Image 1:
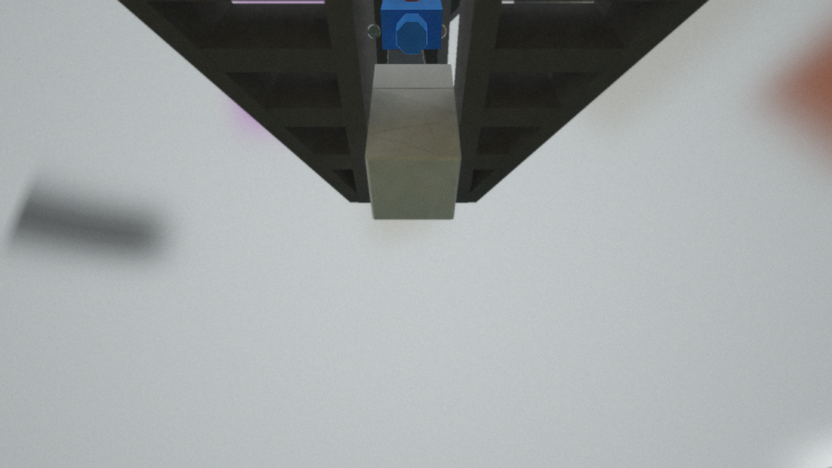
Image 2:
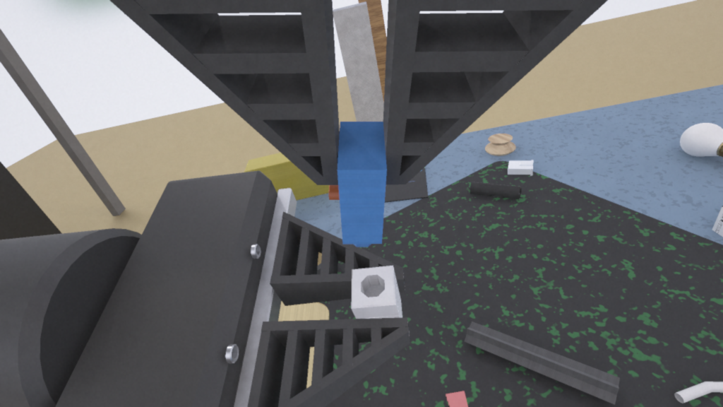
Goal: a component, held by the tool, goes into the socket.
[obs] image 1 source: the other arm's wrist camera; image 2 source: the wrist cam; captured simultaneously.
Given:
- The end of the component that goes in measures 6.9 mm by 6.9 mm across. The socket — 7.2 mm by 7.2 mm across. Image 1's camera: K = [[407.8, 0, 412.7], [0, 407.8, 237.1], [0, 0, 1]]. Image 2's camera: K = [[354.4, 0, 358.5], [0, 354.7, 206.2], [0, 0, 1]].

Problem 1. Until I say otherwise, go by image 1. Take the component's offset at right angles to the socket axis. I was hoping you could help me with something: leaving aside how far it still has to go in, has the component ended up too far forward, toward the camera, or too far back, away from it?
back
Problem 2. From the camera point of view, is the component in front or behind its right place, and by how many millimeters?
Behind, 1.4 mm
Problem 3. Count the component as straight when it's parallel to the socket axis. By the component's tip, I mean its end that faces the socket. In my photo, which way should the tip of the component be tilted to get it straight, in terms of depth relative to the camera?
Away from the camera
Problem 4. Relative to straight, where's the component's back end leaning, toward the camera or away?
It's leaning away from the camera.
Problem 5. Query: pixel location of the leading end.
[411, 38]
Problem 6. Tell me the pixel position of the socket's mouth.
[413, 96]
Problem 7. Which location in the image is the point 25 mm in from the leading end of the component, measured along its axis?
[411, 10]
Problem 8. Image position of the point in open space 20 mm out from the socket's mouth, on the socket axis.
[413, 41]
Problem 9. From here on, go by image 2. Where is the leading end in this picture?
[362, 235]
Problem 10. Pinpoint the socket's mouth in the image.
[372, 285]
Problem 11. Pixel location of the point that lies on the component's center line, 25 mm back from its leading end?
[361, 156]
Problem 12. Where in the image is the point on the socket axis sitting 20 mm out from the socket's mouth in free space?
[359, 247]
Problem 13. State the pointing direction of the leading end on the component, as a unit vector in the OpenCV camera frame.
[0.01, 0.66, 0.75]
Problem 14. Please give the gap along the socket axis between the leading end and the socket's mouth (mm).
24.3 mm
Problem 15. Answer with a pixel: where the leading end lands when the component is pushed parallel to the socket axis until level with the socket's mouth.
[377, 284]
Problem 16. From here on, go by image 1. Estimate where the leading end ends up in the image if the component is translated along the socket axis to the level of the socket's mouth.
[411, 103]
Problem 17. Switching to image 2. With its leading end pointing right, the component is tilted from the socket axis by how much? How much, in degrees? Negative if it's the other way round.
-10
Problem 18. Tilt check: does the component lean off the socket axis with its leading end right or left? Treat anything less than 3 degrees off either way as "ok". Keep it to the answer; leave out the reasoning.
Left
